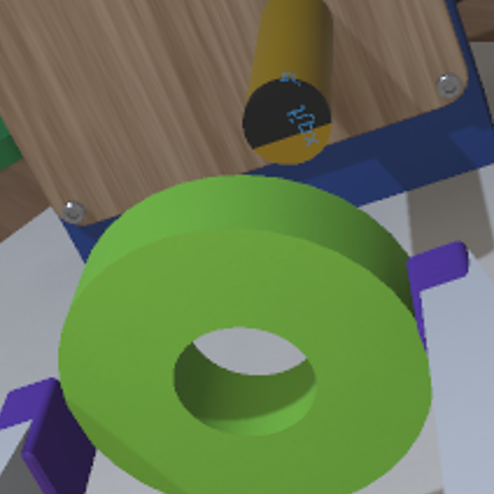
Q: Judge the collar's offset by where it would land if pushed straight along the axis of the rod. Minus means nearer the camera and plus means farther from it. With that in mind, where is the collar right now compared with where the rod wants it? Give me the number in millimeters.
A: -4.3 mm
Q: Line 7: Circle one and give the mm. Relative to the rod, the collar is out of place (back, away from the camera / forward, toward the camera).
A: Forward, toward the camera, 4.3 mm
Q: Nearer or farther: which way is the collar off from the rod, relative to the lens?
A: Nearer
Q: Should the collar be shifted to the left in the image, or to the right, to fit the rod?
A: It should be shifted to the right.
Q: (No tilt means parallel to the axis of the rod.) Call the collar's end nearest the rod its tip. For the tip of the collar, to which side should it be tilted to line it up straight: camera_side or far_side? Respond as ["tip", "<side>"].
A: ["tip", "far_side"]
